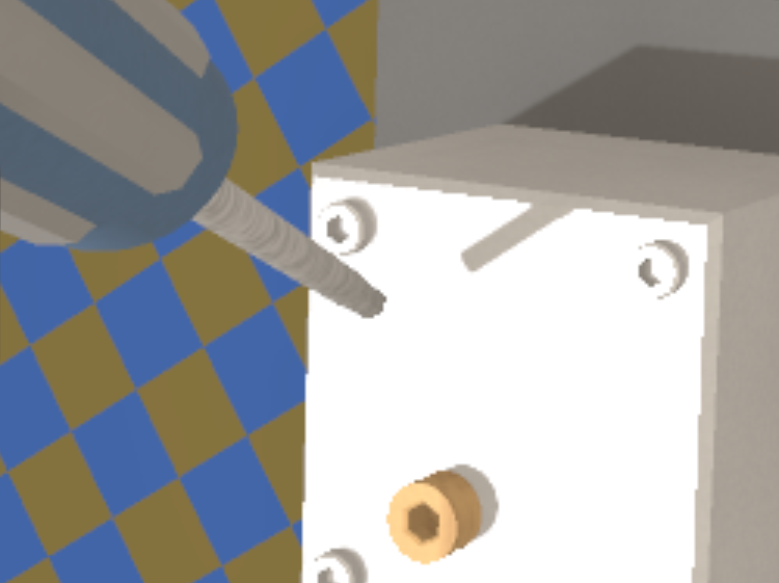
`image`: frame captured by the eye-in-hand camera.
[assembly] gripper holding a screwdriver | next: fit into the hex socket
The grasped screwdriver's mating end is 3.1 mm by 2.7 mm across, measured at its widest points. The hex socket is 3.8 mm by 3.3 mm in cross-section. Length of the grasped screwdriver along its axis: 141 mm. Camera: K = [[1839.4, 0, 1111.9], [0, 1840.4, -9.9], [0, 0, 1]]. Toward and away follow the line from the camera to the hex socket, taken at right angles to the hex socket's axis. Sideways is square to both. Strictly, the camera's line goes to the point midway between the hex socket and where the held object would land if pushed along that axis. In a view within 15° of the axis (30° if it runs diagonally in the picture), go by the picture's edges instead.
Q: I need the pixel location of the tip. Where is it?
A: (370, 303)

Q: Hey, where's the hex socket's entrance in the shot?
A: (421, 523)

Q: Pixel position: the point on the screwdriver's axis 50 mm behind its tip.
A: (236, 216)

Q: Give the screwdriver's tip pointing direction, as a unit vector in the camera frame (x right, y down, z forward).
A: [-0.21, 0.27, 0.94]

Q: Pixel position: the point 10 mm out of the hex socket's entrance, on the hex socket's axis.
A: (347, 561)

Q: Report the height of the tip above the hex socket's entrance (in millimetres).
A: 4 mm

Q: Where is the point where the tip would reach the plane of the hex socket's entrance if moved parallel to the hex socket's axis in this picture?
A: (399, 293)

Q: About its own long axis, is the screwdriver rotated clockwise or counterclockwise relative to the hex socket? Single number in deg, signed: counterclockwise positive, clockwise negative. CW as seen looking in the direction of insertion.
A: 0

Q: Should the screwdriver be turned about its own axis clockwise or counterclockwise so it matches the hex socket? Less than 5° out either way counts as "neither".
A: neither

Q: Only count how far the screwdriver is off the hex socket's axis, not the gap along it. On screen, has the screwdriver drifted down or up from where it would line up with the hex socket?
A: Up

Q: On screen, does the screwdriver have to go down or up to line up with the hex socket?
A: Down

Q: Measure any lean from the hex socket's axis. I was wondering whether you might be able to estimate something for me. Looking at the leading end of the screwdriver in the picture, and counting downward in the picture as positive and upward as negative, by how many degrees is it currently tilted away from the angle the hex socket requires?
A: +6°

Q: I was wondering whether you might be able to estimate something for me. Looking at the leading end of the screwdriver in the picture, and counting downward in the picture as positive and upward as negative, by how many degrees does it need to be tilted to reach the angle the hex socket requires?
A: -6°

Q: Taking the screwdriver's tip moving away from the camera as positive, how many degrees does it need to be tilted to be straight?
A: -34°

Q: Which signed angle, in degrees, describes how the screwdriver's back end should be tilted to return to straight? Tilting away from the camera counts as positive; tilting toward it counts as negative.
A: +34°
